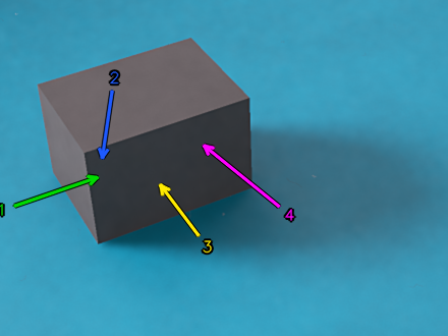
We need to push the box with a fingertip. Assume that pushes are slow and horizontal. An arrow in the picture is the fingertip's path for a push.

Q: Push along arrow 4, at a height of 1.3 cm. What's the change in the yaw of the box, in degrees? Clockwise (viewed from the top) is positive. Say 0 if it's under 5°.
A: -30
